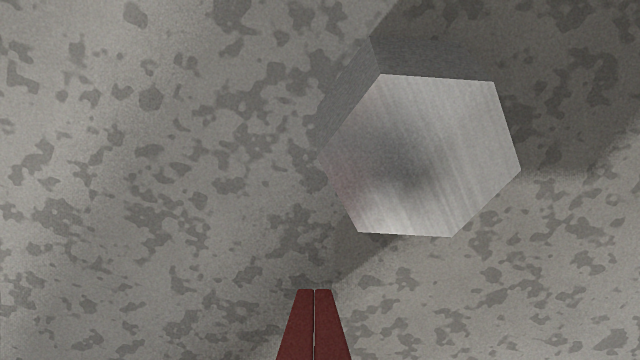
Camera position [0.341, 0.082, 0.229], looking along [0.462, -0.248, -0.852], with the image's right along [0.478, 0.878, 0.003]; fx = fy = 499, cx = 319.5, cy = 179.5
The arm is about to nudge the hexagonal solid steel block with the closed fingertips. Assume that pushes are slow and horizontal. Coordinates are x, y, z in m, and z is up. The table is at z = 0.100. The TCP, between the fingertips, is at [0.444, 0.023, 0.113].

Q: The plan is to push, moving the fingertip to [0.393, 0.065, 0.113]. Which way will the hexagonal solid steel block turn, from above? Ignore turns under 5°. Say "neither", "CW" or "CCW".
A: CW

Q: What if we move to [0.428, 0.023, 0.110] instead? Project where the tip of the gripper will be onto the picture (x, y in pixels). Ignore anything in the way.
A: [288, 265]
